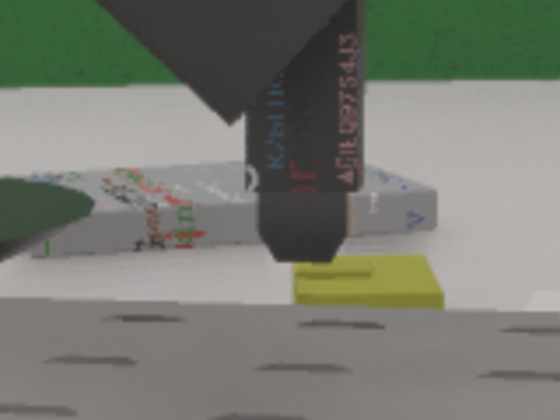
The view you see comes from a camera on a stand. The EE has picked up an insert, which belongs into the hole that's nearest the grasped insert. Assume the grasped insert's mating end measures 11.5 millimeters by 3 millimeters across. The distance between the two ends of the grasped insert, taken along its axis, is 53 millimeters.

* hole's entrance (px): (305, 367)
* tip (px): (304, 261)
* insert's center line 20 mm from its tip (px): (304, 101)
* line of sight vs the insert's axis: 79.7 deg
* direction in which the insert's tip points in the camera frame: [0.03, 0.94, 0.35]
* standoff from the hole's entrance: 13.8 mm
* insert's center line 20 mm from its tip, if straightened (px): (304, 101)
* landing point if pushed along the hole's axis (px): (304, 367)

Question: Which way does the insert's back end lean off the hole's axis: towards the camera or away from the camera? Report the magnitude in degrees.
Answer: 0.0 deg

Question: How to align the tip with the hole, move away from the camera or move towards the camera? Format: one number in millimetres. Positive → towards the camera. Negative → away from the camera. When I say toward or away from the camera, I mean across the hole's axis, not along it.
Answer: 0.0
